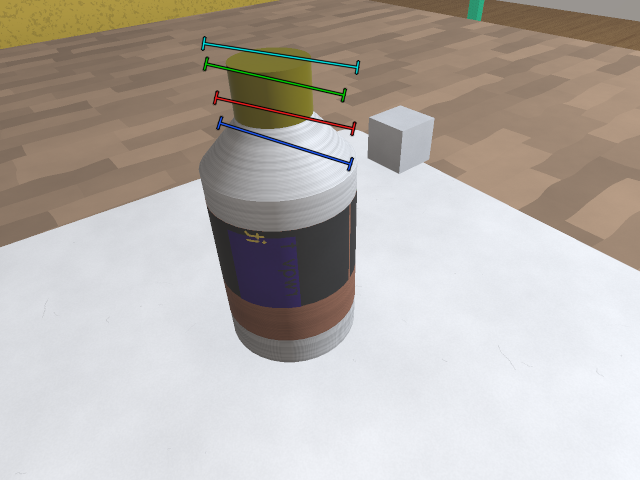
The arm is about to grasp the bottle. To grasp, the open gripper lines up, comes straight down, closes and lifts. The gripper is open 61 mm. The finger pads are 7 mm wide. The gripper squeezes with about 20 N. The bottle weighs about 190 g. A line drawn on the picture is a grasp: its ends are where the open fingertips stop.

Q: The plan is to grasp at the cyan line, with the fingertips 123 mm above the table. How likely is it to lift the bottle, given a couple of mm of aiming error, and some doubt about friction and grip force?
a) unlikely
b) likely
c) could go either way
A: a
